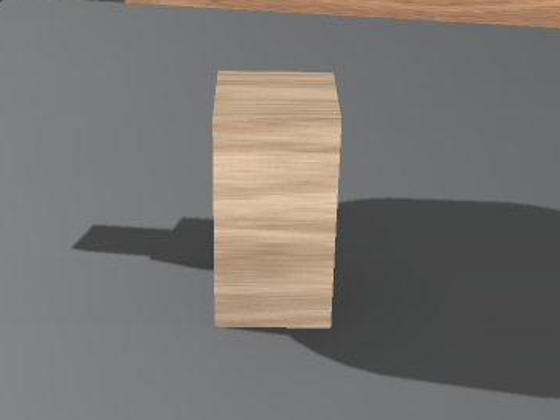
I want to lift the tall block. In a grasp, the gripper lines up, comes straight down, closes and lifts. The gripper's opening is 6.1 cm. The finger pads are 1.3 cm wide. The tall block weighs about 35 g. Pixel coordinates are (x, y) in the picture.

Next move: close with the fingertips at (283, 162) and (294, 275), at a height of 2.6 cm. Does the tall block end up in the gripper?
Yes.
